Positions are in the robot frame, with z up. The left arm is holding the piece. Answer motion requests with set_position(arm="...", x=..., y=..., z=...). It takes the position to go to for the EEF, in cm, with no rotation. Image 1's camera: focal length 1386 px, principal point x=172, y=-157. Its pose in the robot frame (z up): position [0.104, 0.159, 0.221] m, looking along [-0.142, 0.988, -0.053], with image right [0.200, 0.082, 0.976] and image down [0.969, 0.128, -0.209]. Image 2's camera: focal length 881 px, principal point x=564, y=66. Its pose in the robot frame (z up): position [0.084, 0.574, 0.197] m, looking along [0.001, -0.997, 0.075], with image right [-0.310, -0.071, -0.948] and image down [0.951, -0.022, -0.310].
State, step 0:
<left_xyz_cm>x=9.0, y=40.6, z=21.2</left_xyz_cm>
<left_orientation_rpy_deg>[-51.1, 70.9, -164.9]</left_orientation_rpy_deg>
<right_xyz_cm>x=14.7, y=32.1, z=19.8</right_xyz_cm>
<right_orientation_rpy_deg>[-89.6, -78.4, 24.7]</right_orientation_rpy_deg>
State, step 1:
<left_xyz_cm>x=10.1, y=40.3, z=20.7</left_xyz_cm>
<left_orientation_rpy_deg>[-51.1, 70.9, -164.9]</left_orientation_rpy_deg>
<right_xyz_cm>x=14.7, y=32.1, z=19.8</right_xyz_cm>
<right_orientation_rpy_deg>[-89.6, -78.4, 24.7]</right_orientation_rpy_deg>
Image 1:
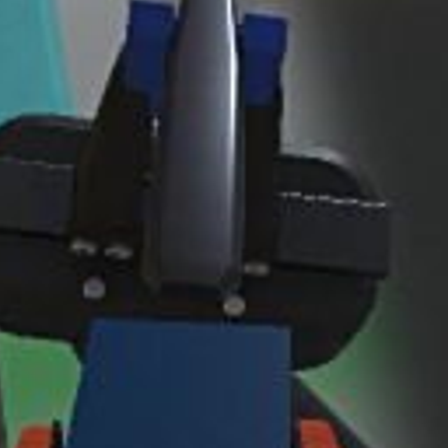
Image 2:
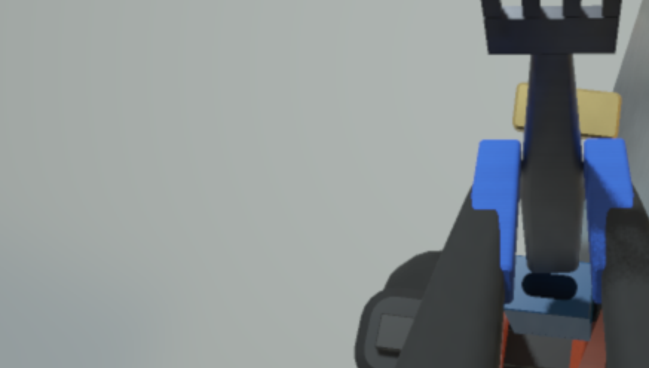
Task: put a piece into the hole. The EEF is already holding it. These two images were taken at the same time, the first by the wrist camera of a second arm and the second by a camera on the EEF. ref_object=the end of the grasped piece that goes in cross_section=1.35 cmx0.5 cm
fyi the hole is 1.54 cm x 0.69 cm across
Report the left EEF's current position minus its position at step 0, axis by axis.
x=1.1, y=-0.3, z=-0.5
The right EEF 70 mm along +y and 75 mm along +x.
set_position(arm="right", x=22.2, y=39.1, z=19.8)
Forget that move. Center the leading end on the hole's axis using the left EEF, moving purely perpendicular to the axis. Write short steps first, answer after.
Now at x=10.1, y=40.3, z=20.7
Move by x=0.2, y=0.1, z=0.1
x: 10.1 + 0.2 = 10.3
y: 40.3 + 0.1 = 40.4
z: 20.7 + 0.1 = 20.8
=> set_position(arm="left", x=10.3, y=40.4, z=20.8)
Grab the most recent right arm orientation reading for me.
[-89.6, -78.4, 24.7]
